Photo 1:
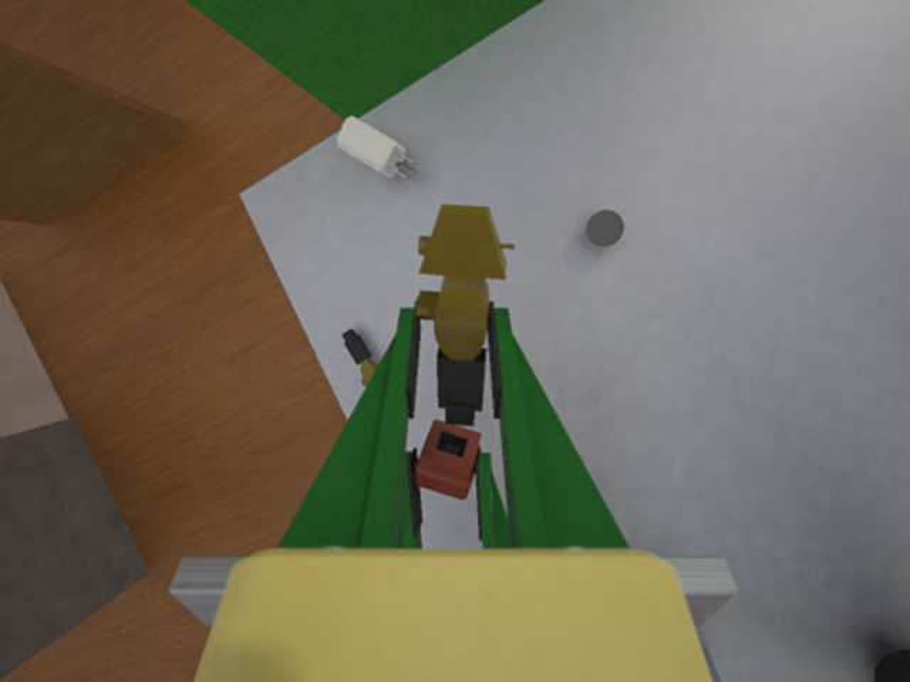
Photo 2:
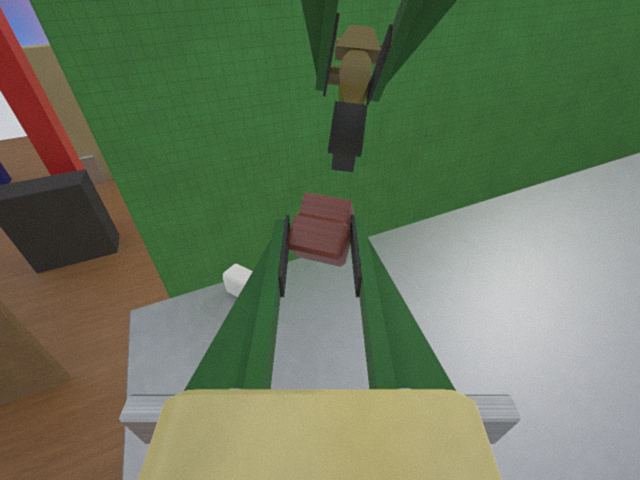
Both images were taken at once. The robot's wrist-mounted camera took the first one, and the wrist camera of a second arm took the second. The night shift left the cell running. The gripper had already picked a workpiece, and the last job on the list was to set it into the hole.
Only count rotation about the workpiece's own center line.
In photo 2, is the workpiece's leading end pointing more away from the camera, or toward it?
Toward
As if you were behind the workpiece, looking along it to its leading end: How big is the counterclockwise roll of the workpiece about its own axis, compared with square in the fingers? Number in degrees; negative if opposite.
-6
